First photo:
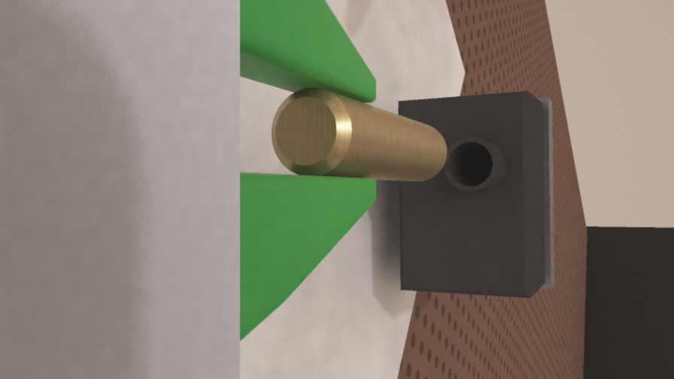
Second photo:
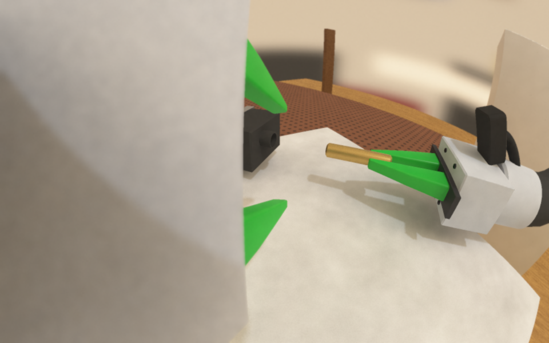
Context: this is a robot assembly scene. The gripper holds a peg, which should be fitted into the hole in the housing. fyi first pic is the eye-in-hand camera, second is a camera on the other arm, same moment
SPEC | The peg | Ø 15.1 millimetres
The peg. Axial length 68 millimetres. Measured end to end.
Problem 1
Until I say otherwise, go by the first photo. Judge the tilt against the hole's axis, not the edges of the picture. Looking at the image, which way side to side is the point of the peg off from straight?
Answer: Left
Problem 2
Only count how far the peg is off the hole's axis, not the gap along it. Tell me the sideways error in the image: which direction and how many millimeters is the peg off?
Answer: Right, 2 mm
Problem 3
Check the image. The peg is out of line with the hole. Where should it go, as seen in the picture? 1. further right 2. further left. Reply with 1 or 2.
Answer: 2
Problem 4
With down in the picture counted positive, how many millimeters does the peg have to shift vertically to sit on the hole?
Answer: 1 mm
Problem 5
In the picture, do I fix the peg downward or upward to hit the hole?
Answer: Fix it downward in the picture.
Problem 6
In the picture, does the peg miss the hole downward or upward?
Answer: It misses upward in the picture.
